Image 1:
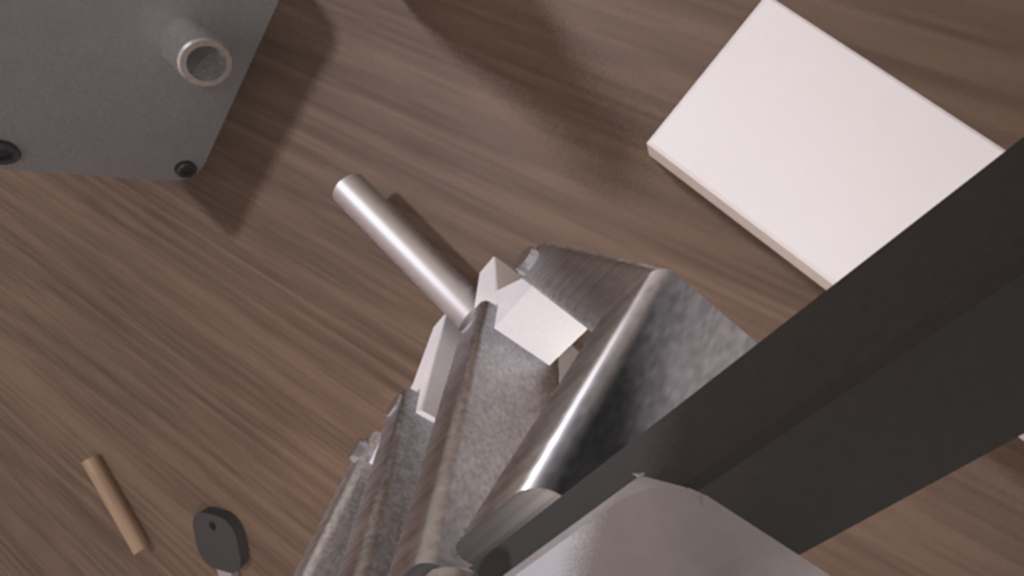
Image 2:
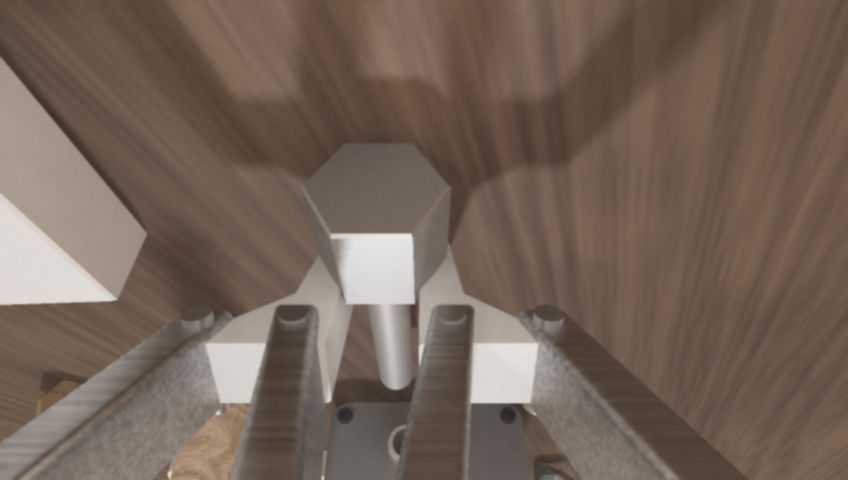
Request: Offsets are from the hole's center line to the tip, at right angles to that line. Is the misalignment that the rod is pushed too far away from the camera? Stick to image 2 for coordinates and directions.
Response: Yes
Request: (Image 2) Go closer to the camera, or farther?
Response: Closer.
